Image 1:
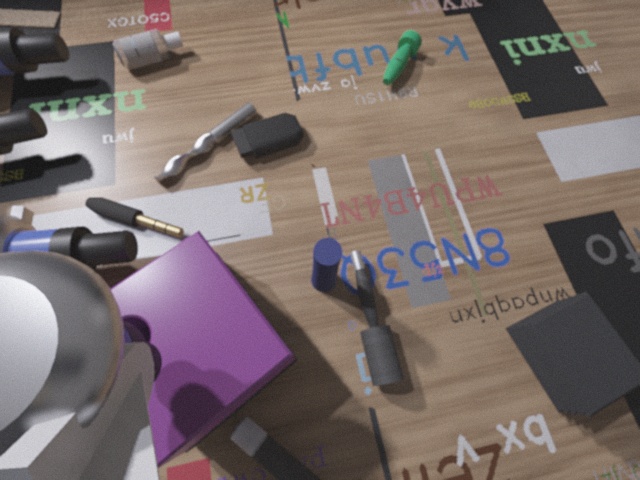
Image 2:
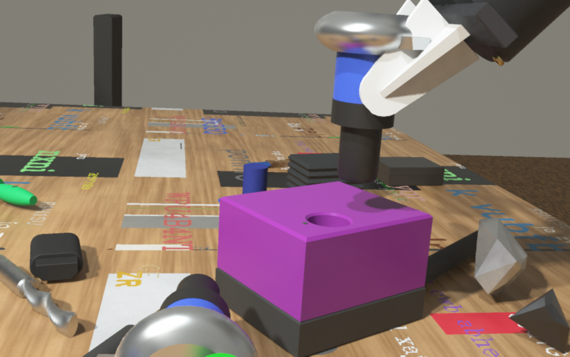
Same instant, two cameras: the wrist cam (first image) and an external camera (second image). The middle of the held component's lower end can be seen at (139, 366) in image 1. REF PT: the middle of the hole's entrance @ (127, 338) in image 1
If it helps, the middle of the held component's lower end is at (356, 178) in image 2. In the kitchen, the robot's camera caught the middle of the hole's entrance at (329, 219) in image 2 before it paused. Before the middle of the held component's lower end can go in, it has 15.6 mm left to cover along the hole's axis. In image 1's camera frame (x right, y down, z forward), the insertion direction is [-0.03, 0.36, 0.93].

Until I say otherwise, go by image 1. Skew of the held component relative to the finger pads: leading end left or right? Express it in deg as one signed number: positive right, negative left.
0.0
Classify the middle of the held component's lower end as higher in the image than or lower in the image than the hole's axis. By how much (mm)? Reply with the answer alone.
9.5 mm lower
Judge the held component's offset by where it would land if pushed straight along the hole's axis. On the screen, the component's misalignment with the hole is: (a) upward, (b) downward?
(b) downward
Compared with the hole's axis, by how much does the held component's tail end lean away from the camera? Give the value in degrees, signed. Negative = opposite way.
0.0
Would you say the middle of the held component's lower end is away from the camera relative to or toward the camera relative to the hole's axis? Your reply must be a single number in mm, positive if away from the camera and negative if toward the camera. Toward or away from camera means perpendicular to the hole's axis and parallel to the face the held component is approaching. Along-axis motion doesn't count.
-15.1
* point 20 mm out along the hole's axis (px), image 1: (101, 333)
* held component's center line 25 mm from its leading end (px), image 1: (102, 364)
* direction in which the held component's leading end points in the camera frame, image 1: [-0.03, 0.36, 0.93]
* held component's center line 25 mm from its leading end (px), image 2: (362, 122)
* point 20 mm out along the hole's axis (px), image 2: (332, 174)
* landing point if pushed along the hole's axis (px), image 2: (353, 211)
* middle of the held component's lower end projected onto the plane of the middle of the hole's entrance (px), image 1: (156, 367)
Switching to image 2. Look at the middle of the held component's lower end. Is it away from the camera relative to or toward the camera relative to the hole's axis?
away
